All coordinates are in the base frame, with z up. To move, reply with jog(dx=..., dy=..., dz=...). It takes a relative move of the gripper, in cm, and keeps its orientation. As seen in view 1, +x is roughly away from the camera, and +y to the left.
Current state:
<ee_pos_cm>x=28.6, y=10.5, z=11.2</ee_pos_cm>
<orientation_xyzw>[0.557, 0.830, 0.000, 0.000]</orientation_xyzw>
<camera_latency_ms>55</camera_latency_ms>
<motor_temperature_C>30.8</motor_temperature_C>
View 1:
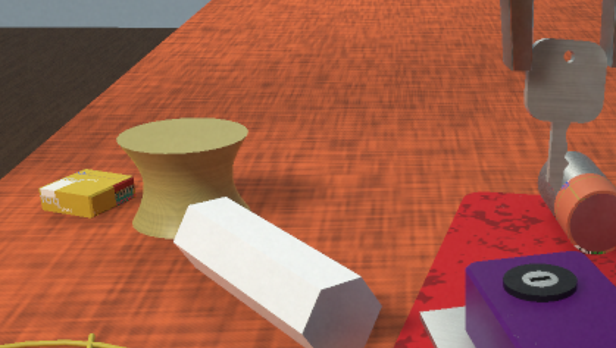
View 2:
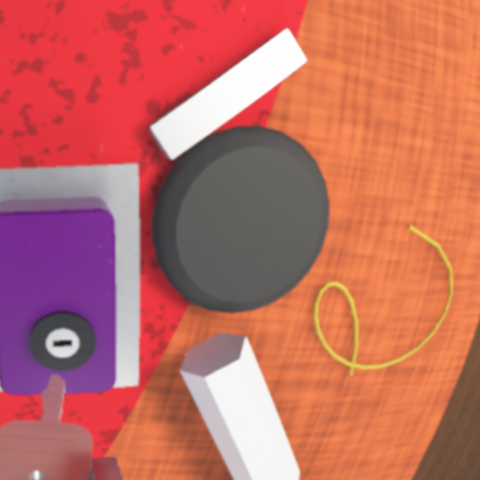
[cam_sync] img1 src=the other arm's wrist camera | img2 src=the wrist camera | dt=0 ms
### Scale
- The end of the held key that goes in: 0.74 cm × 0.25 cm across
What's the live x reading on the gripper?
28.6
